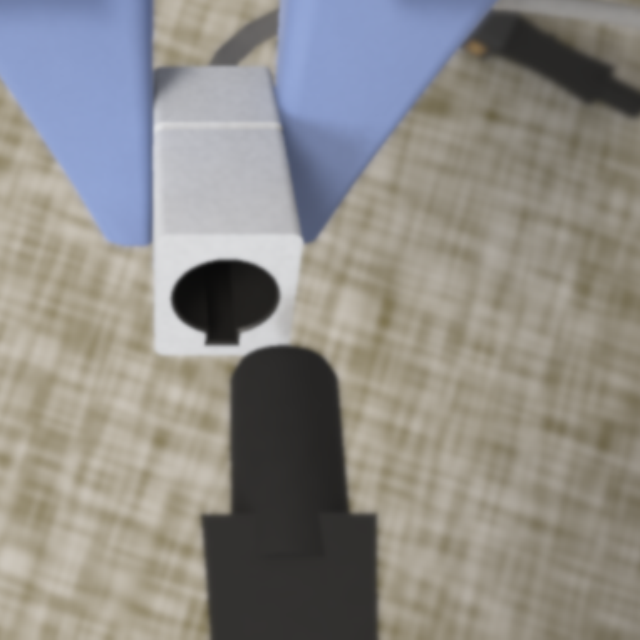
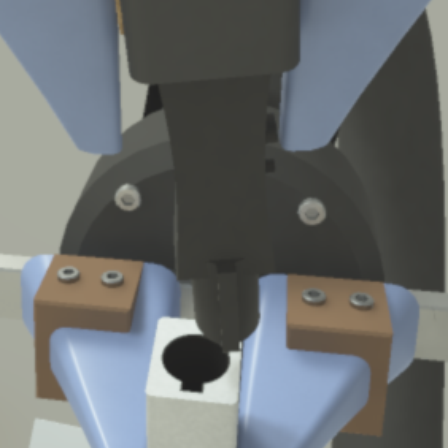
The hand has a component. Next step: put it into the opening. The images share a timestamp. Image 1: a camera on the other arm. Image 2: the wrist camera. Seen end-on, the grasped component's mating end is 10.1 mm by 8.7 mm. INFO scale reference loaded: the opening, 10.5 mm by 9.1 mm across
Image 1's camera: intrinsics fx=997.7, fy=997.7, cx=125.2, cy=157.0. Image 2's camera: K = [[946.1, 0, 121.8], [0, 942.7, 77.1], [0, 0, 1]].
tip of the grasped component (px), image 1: [283, 369]
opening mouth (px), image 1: [225, 298]
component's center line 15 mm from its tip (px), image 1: [291, 553]
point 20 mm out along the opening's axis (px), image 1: [243, 501]
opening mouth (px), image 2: [195, 358]
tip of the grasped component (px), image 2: [227, 321]
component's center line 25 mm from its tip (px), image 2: [219, 189]
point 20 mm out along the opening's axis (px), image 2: [197, 245]
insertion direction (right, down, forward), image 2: [0.02, 0.88, 0.48]
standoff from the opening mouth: 8 mm
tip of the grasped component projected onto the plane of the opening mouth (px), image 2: [226, 362]
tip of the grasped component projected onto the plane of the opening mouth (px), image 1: [273, 300]

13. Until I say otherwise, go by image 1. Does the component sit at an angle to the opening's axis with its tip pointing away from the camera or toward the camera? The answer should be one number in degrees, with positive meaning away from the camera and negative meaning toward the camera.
-9

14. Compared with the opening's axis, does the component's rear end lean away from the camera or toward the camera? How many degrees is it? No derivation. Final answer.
away, 9 degrees

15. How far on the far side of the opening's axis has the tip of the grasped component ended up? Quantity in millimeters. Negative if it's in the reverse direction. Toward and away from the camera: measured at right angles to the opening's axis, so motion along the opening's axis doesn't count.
1

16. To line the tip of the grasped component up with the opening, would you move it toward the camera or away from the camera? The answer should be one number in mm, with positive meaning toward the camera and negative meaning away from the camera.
1

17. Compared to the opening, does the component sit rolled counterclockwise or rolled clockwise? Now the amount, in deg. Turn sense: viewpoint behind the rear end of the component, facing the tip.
counterclockwise, 9 degrees

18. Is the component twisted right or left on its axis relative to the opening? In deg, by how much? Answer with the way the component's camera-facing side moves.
left, 9 degrees

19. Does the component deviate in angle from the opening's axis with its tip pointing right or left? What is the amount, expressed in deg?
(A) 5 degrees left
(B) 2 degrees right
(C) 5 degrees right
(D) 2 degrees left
C

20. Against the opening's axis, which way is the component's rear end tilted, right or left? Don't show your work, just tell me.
left
